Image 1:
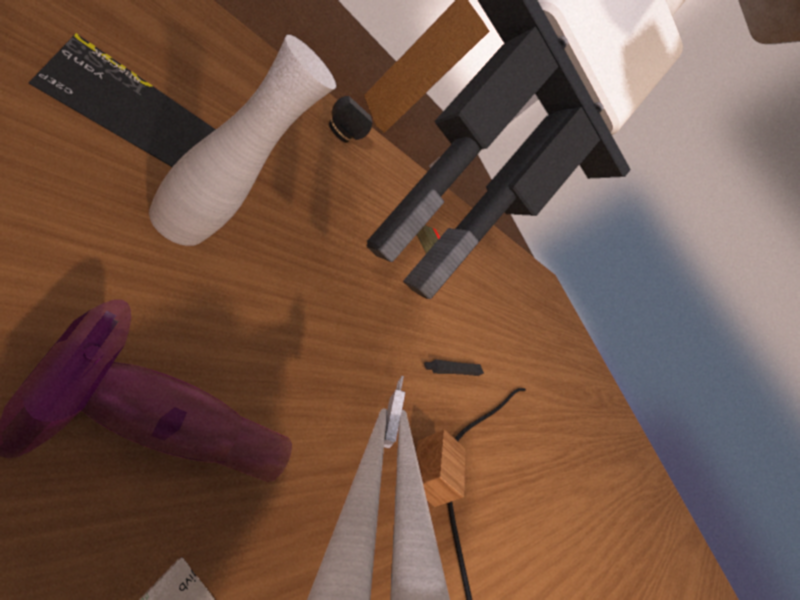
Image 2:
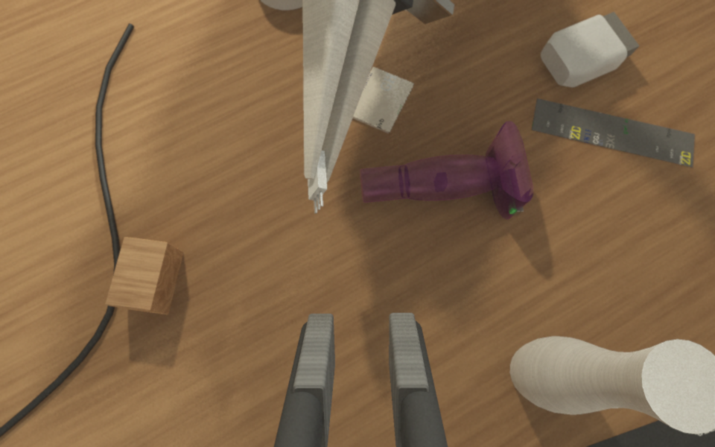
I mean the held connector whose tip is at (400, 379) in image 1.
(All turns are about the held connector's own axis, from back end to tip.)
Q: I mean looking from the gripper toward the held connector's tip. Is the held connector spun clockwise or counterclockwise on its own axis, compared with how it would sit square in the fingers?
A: clockwise
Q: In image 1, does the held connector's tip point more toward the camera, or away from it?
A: away
